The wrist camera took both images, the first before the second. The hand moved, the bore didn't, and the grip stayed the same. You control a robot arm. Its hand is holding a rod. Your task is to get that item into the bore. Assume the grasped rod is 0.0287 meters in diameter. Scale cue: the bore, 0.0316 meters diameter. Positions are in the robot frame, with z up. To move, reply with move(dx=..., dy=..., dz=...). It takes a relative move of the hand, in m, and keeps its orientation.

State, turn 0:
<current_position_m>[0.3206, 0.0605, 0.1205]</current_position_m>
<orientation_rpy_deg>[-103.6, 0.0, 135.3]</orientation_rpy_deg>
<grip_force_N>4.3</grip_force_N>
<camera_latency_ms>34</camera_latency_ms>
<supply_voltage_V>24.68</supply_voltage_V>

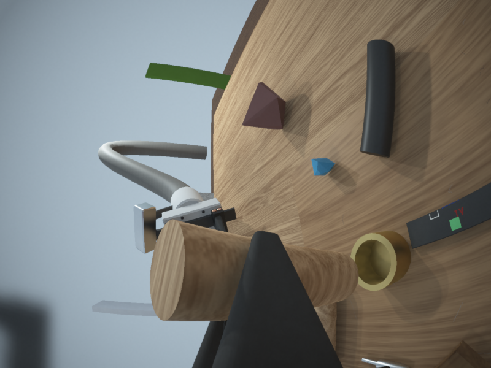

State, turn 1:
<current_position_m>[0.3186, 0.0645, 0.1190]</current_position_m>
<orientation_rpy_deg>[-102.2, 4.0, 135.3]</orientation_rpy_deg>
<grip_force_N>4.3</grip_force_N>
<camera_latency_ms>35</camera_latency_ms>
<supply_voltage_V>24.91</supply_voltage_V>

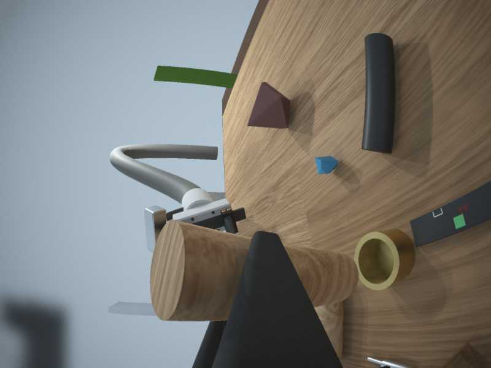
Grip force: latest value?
4.3 N

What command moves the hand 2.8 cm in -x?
move(dx=-0.0280, dy=0.0000, dz=0.0000)
